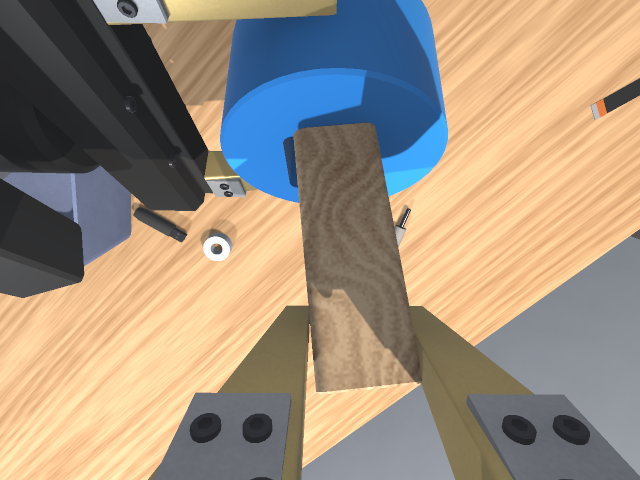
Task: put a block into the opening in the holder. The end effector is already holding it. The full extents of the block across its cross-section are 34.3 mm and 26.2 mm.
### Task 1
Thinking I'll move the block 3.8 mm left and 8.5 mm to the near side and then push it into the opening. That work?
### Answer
Not yet. That move goes the wrong way. Tilt the block's tail end 6° left, pivoting on its leading end. Move the block 3.8 mm left and 8.5 mm to the far side. Then push it straight in.
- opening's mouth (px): (322, 165)
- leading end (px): (332, 155)
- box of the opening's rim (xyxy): [281, 136, 364, 188]
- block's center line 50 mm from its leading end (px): (351, 295)
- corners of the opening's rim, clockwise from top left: (281, 136), (364, 136), (354, 188), (290, 187)
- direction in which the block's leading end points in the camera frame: [-0.10, -0.94, 0.34]
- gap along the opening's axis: 1.5 mm
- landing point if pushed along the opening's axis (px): (332, 152)
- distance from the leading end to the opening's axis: 9.3 mm
